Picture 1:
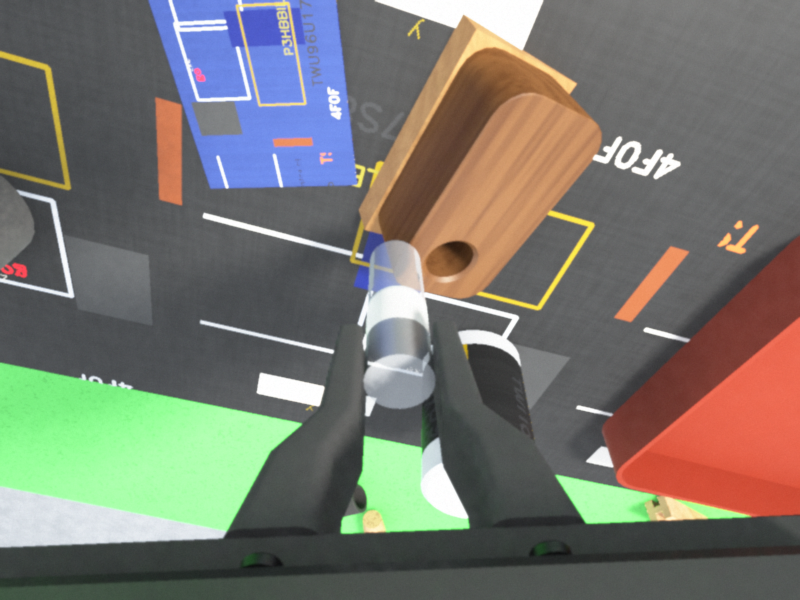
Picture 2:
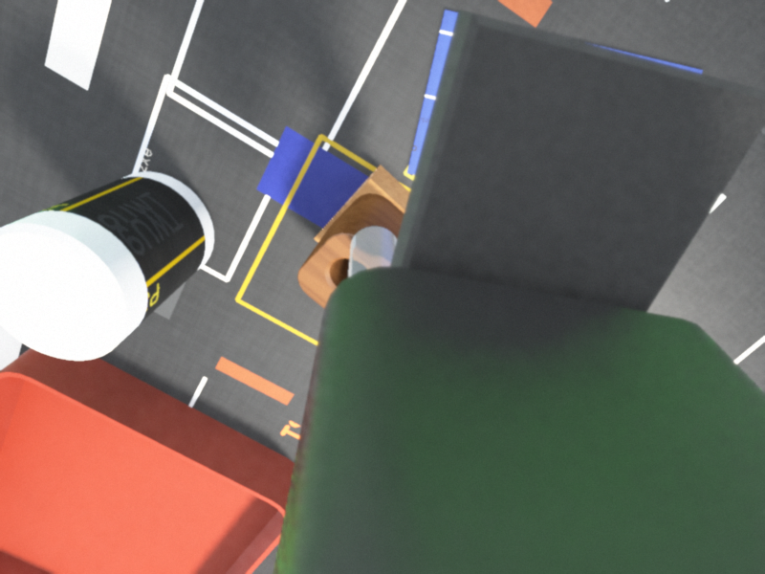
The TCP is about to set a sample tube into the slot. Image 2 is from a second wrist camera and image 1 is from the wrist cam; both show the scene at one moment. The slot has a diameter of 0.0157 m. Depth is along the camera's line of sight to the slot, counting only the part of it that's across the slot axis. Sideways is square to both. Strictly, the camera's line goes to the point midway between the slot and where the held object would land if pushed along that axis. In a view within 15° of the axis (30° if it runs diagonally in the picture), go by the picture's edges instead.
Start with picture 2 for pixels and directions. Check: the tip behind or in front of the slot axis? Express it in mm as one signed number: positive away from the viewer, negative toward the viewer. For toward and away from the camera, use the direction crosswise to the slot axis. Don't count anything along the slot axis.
-19.6

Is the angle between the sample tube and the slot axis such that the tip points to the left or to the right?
left

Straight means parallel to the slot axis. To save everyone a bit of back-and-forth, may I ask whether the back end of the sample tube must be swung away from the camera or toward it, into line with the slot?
Away

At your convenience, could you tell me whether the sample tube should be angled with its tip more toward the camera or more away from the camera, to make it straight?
Toward
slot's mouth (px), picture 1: (450, 262)
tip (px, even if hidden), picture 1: (395, 261)
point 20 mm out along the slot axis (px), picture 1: (469, 308)
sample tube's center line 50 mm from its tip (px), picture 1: (399, 370)
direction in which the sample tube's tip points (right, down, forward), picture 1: [-0.03, -0.54, 0.84]
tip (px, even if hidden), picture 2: (374, 246)
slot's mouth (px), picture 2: (349, 279)
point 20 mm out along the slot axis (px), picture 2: (328, 317)
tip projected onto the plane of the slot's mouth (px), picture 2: (376, 242)
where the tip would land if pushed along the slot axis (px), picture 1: (393, 256)

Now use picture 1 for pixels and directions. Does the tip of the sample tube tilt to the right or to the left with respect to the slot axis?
right

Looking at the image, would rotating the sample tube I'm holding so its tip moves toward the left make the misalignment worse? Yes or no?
No
